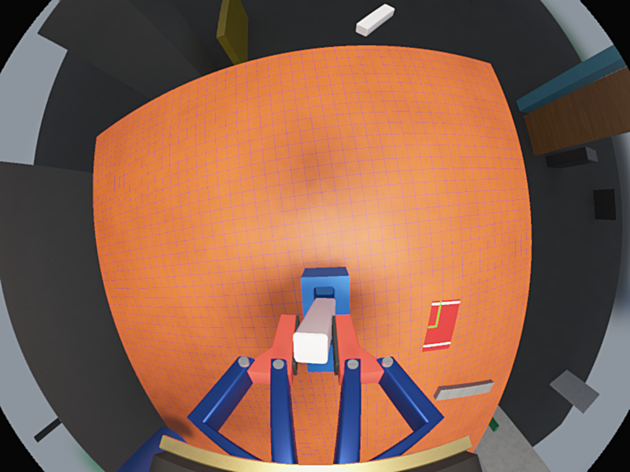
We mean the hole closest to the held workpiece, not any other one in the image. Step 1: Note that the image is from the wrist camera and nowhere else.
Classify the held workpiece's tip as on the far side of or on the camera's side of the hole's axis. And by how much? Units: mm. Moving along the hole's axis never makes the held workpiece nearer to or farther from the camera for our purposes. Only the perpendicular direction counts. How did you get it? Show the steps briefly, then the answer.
Tip at (325, 307), hole at (324, 296)
Gap along the axis ≈ 13.0 mm
Pushed straight in, it lands at (325, 301)
Its miss has a component of 4.4 px away from the camera
Scale that way ≈ 1.22 px/mm
Offset = 4.4 / 1.22 = 3.6 mm
So: far side, 3.6 mm
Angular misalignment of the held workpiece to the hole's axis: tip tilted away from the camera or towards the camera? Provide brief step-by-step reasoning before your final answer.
Tip at (325, 307)
50 mm back along its center line: (315, 335)
If it were straight, that would be at (323, 345)
The difference has a component of 9.7 px towards the camera
At about 1.69 px/mm, that's 9.7 / 1.69 = 5.7 mm
Its tail end leans asin(5.7 / 50) = 7° that way, so its tip points away from the camera
So: away
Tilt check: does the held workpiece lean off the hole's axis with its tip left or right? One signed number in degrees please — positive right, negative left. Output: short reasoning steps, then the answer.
Tip at (325, 307)
50 mm back along its center line: (315, 335)
If it were straight, that would be at (323, 345)
The difference has a component of 8.9 px left
At about 2.04 px/mm, that's 8.9 / 2.04 = 4.4 mm
Its tail end leans asin(4.4 / 50) = 5° that way, so its tip points right
So: 5
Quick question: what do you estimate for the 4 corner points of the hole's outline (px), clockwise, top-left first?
(313, 287), (334, 286), (334, 305), (314, 306)
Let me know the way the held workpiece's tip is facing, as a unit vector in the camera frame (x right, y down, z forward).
[0.14, 0.03, 0.99]
